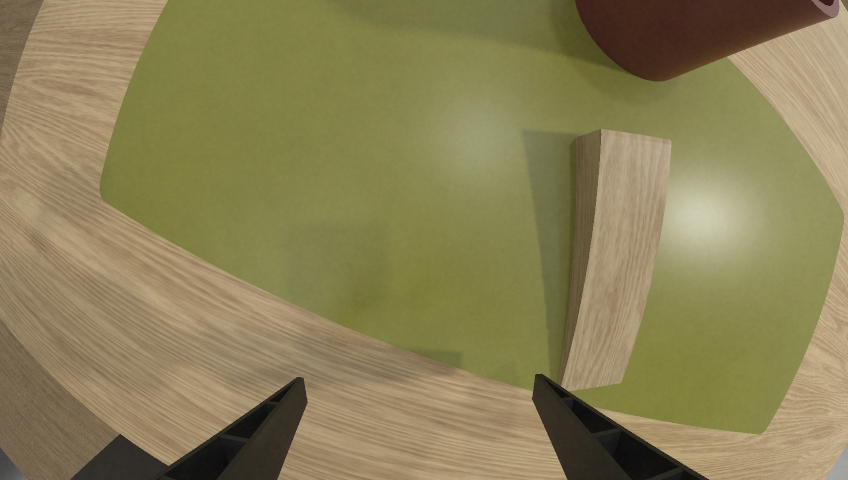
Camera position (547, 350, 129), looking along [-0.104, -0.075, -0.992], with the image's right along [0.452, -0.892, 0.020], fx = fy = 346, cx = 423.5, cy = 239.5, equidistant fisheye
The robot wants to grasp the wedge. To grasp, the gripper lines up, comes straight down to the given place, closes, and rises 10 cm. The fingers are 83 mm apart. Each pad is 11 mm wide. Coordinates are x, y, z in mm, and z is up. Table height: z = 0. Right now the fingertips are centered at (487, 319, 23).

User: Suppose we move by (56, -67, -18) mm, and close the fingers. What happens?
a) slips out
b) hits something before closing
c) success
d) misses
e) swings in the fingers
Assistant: c

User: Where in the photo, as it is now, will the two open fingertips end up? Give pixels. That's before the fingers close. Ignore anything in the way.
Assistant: (528, 323) and (683, 306)

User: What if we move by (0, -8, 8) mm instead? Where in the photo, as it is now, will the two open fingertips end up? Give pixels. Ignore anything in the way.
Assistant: (321, 412) and (558, 404)

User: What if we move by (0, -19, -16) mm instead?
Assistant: (359, 391) and (557, 382)

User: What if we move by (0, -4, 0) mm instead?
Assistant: (314, 394) and (541, 389)

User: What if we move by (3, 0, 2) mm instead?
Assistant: (306, 387) and (539, 383)

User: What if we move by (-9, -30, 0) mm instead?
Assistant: (370, 439) and (578, 424)
